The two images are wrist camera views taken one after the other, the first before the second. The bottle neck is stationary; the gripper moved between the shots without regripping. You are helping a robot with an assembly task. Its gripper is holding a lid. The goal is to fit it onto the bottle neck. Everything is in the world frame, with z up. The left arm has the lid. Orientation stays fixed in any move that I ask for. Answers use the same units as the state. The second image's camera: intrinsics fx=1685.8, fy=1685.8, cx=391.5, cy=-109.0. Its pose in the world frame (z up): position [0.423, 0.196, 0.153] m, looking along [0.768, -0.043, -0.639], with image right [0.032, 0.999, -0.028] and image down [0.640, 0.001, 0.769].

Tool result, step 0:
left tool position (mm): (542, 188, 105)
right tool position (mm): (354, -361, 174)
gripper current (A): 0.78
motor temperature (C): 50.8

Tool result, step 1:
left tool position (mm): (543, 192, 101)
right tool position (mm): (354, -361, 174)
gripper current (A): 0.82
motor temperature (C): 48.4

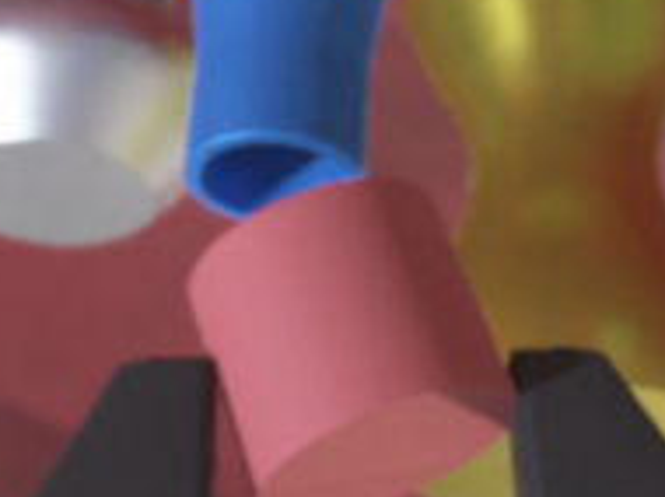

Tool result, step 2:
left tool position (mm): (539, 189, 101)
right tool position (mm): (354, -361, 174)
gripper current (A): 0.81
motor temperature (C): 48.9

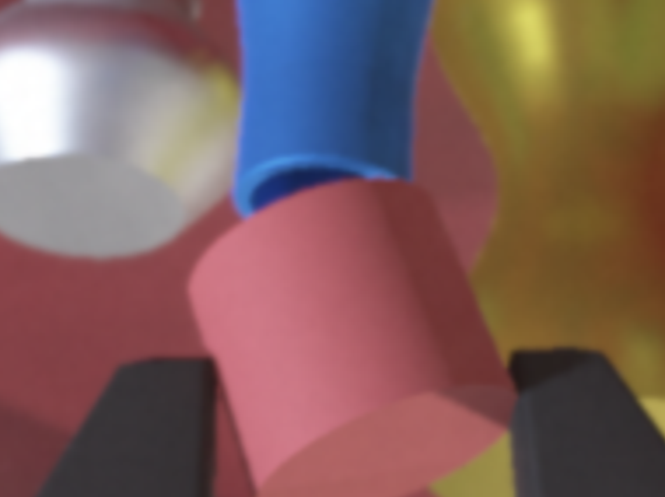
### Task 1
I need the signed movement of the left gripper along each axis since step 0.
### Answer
(-3, 1, -4)
